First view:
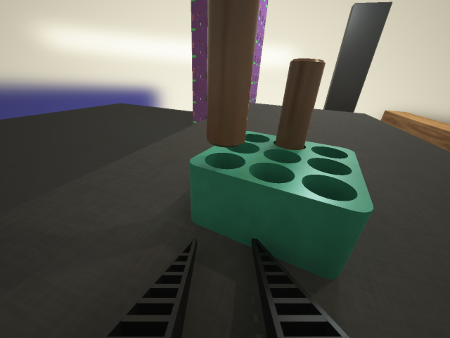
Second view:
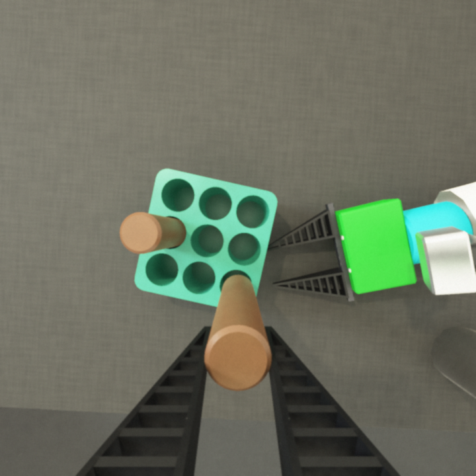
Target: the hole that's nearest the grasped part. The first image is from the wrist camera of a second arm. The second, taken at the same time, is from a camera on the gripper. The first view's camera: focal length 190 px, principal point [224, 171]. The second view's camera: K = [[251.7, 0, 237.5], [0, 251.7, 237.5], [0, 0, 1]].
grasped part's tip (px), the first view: [225, 141]
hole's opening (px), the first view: [225, 160]
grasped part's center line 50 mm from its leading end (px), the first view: [230, 60]
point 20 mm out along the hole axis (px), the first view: [226, 134]
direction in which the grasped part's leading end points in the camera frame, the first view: [-0.05, 0.89, 0.45]
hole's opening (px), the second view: [236, 286]
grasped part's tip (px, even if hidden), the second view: [237, 289]
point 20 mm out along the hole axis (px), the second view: [235, 291]
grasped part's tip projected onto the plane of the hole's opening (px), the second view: [237, 286]
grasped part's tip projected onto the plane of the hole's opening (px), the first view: [224, 161]

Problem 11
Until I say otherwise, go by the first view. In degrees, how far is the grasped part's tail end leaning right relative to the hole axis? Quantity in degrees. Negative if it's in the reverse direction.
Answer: 0

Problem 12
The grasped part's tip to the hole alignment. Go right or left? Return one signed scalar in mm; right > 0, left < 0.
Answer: 0.5

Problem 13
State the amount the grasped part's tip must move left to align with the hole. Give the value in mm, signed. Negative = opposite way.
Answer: -0.5
